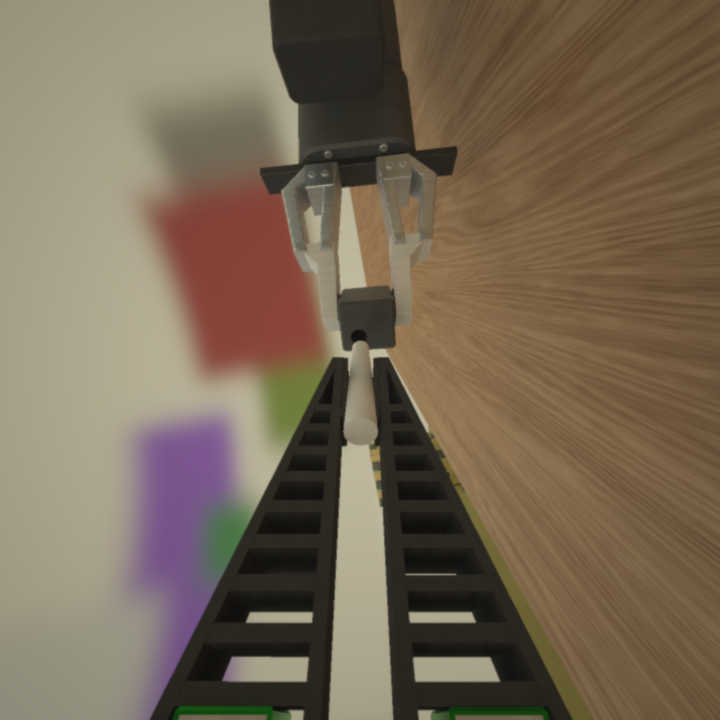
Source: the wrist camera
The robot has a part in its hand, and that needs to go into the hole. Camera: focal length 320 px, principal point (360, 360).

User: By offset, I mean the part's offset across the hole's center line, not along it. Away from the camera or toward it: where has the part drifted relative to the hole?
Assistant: Away from it

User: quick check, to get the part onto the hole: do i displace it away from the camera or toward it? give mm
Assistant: toward the camera, 2.0 mm

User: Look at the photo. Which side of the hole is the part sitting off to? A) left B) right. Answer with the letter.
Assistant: B
